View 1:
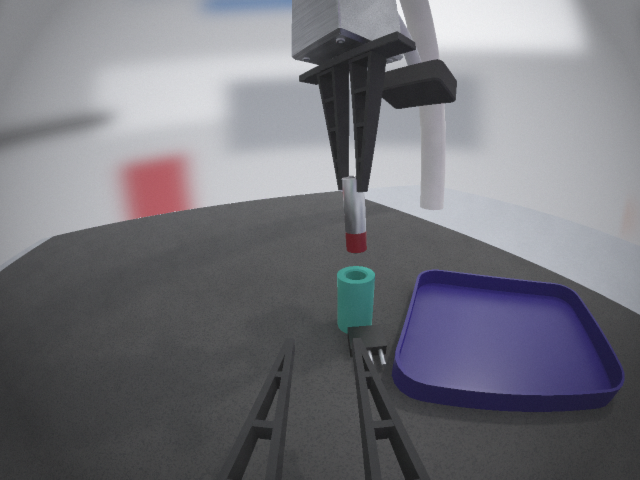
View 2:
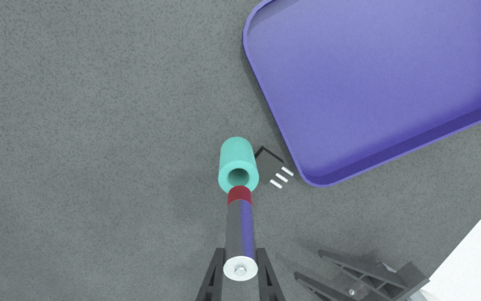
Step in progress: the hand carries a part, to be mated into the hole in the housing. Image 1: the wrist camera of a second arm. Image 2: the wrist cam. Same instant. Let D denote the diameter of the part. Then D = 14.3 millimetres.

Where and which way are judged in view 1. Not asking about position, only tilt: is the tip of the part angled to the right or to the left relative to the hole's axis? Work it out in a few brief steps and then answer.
Tip at x=356, y=249
50 mm back along its center line: x=352, y=177
If it were straight, that would be at x=356, y=177
The difference has a component of 3.8 px to the left
At about 1.55 px/mm, that's 3.8 / 1.55 = 2.5 mm
Its back end leans asin(2.5 / 50) = 3° that way, so its tip points to the right
Final answer: right
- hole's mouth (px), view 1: x=356, y=274
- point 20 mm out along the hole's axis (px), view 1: x=356, y=248
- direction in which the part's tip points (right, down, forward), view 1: [0.09, 0.95, 0.31]
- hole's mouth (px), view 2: x=238, y=178
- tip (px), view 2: x=239, y=194
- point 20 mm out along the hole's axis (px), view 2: x=239, y=195
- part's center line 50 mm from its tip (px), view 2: x=240, y=269
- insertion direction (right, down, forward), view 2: [-0.04, -0.40, 0.92]
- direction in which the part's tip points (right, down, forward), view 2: [-0.01, -0.43, 0.90]
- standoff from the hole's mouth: 19.3 mm
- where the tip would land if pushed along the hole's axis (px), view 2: x=238, y=178
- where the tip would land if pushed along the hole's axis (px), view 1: x=356, y=274
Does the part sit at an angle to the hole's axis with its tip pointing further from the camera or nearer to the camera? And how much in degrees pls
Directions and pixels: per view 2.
nearer, 2°
